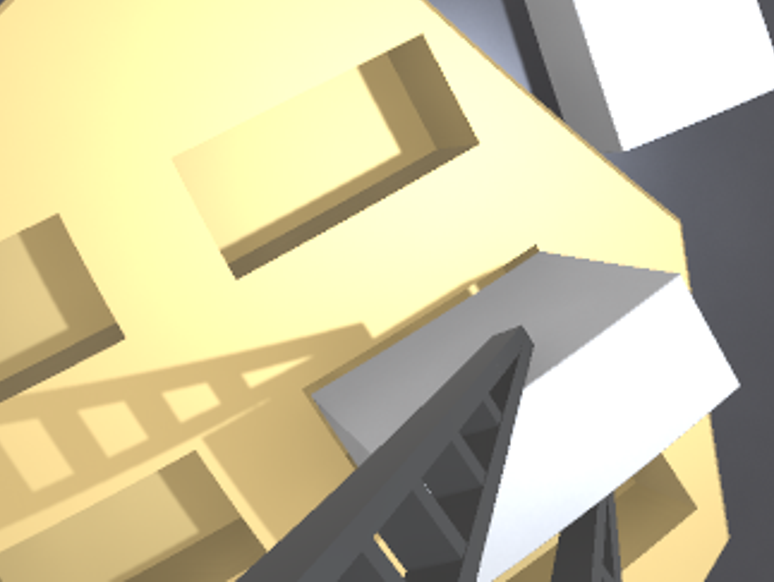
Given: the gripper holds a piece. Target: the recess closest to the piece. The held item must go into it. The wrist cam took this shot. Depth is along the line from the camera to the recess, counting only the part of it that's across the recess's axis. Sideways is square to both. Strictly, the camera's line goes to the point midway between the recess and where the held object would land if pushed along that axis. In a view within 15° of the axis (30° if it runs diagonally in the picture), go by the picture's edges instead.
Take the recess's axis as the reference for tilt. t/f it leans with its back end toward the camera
false
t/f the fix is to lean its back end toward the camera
true
